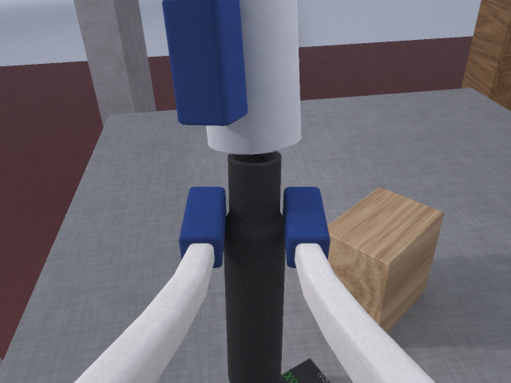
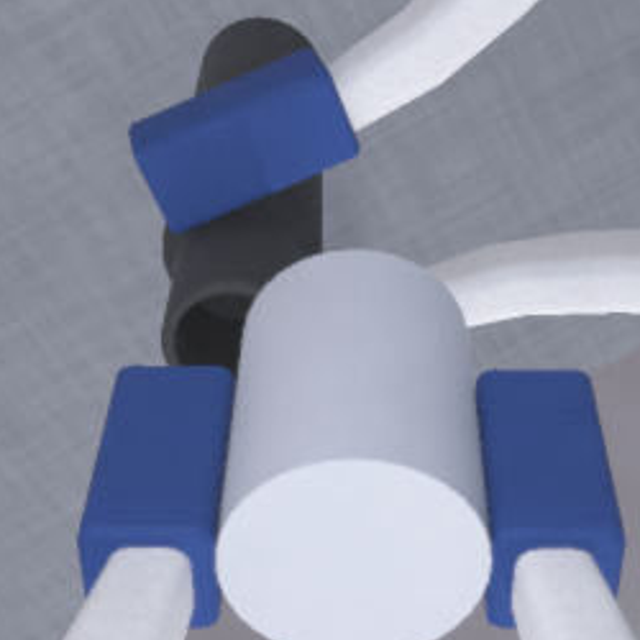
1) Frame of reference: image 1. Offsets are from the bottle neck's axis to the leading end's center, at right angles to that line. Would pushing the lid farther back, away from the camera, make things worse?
No
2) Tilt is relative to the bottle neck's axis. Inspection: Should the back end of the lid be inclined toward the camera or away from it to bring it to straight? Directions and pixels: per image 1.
The back end should be inclined 3° toward the camera.
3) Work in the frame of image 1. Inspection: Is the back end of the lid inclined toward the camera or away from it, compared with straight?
The back end is inclined 3° away from the camera.
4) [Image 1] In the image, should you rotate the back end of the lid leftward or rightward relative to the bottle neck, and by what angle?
Rightward, 4°
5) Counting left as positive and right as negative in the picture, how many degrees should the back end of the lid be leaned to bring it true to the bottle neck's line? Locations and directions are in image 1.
-4°
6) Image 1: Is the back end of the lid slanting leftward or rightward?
It slants leftward.
